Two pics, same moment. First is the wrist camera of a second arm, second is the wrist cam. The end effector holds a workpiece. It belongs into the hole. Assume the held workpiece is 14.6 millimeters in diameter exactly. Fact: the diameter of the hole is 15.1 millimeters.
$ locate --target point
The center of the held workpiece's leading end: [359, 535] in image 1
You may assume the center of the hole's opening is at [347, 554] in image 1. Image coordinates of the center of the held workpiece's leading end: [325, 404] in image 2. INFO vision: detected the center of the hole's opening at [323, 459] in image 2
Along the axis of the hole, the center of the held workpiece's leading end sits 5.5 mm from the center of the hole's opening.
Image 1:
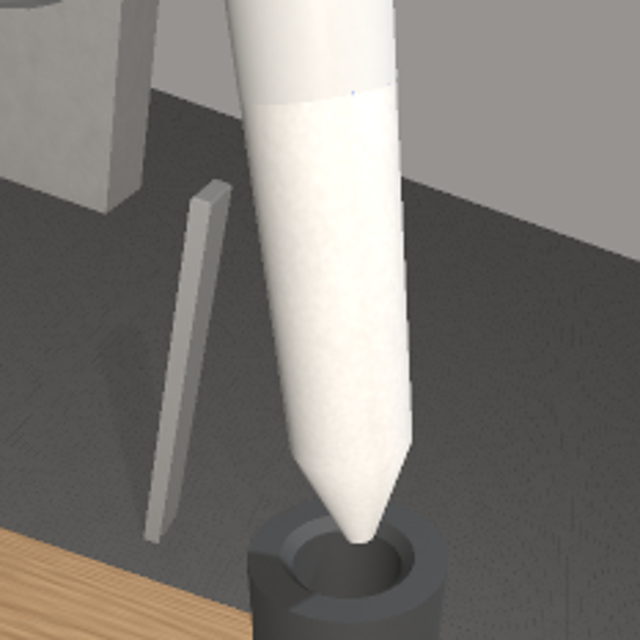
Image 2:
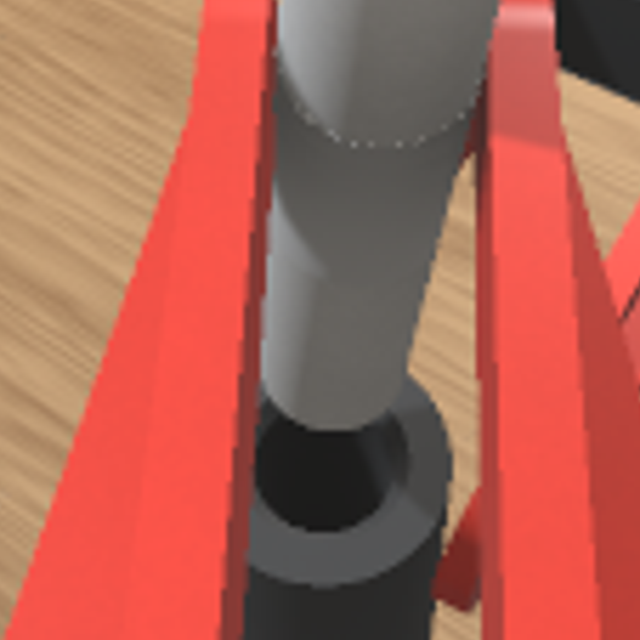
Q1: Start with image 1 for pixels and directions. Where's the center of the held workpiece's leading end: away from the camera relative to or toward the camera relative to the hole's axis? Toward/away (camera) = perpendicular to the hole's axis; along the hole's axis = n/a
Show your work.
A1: Image 1: leading end at [359, 535], hole at [347, 554]
Image 2: leading end at [325, 404], hole at [323, 459]
Let g be the gap along the axis, d the offset away from image 1's camera, and s the offset to the right in image 1
s ≈ 1.6 mm
In image 1 it looks 2.4 mm out along the axis: 0.79 g + 0.62 d - 0.01 s = 2.4
In image 2 it looks 5.5 mm out along the axis: 0.42 g - 0.78 d + 0.46 s = 5.5
Solving: g = 5.5 mm, d = -3.1 mm
Answer: Toward
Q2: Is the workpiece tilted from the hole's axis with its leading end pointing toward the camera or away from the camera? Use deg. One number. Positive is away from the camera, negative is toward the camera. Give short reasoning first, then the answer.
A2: If it were straight, the workpiece would be seen about 53° from end-on
It's seen about 58° from end-on
Its rear end leans 58 - 53 = 5° away from the camera, so its leading end points toward the camera
Answer: -5
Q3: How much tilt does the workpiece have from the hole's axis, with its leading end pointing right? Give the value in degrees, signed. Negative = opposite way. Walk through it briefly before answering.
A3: Leading end at [359, 535]
50 mm back along its center line: [315, 70]
If it were straight, that would be at [375, 74]
The difference has a component of 61.1 px left
At about 11.13 px/mm, that's 61.1 / 11.13 = 5.5 mm
Its rear end leans asin(5.5 / 50) = 6° that way, so its leading end points right
Answer: 6
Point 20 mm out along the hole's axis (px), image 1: [350, 421]
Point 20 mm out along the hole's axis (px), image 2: [323, 370]
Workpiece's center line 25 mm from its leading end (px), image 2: [339, 314]
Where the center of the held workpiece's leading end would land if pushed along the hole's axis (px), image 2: [325, 428]
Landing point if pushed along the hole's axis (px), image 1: [358, 569]
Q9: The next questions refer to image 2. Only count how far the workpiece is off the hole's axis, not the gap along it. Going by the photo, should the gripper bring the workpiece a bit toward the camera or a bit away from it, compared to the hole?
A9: A bit toward the camera, 3.5 mm.
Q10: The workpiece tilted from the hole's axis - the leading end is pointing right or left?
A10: Left
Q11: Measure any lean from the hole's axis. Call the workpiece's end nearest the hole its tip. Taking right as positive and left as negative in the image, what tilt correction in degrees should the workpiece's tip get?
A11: 3°
